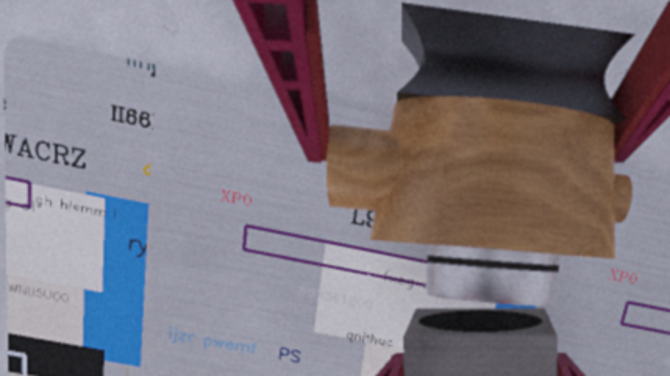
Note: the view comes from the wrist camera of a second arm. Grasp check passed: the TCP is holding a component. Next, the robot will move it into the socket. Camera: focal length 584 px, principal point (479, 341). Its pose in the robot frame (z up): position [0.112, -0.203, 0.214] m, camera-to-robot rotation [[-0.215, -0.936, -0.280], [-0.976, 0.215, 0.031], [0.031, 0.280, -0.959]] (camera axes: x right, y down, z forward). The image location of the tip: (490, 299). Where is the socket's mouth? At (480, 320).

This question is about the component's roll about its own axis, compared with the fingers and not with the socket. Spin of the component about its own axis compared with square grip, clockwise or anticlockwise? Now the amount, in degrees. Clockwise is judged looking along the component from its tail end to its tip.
clockwise, 5°
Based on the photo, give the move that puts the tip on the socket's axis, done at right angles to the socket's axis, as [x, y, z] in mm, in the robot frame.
[0.6, 2.1, -8.4]
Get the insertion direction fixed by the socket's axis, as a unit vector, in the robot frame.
[-0.98, 0.21, -0.01]
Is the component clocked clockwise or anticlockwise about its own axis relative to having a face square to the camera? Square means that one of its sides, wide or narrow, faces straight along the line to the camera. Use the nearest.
anticlockwise
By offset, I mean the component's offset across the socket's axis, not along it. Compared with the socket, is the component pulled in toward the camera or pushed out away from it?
Pulled in
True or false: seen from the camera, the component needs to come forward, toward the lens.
False
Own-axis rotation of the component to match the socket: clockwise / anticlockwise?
clockwise
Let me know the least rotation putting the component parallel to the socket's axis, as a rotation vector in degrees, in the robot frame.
[-2, -8, 5]
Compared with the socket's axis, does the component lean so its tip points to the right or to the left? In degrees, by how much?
left, 4°
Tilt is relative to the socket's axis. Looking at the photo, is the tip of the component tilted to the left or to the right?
To the left.
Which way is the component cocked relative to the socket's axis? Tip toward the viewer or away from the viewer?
toward
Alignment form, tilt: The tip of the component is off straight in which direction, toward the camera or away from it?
The tip is off straight by 8° toward the camera.
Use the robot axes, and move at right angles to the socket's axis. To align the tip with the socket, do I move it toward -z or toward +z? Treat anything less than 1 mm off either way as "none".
-z
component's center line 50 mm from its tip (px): (508, 78)
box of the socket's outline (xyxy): [418, 309, 542, 332]
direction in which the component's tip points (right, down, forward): [-0.08, 0.99, 0.15]
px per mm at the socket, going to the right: 3.9
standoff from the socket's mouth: 7.3 mm
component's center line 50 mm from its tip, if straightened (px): (492, 70)
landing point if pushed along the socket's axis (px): (490, 329)
